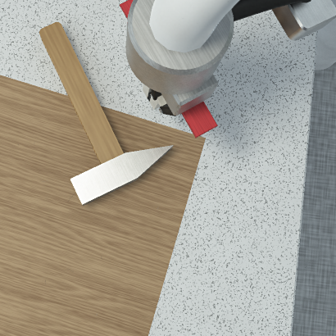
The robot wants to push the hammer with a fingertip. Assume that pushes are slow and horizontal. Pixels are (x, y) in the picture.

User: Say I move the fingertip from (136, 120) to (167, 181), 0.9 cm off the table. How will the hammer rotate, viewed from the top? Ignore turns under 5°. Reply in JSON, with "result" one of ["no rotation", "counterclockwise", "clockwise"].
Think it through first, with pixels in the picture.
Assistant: In the picture, it goes mostly down.
The center of mass is at (112, 167).
The push's line passes right of the center of mass.
Pushing down, right of the center of mass, turns it clockwise.
Answer: {"result": "clockwise"}
